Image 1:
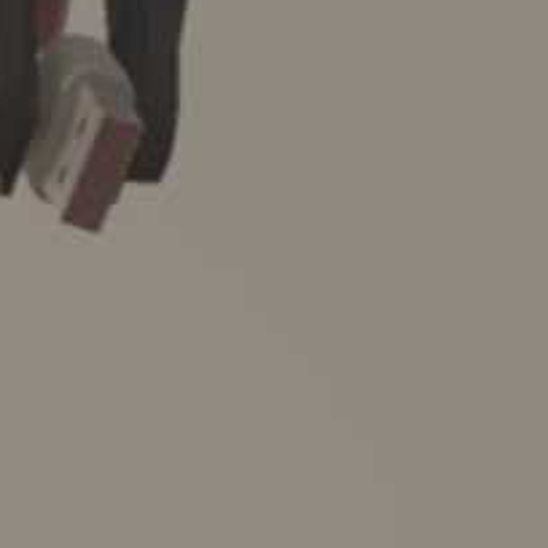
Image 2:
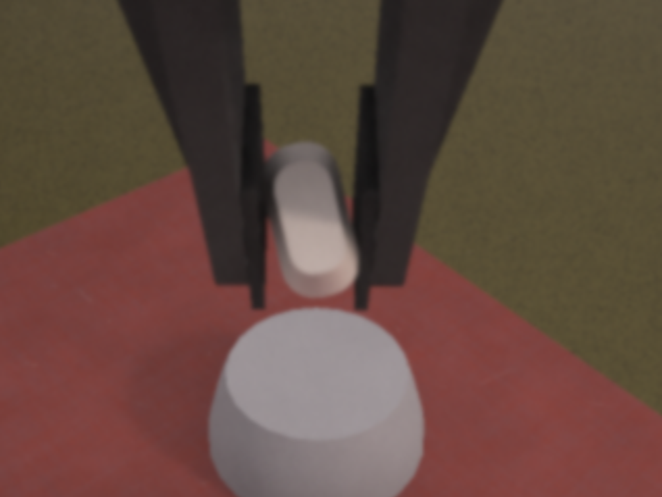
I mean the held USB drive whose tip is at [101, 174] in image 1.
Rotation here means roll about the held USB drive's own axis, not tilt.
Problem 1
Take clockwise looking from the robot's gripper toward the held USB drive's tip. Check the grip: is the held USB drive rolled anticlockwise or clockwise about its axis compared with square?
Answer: anticlockwise
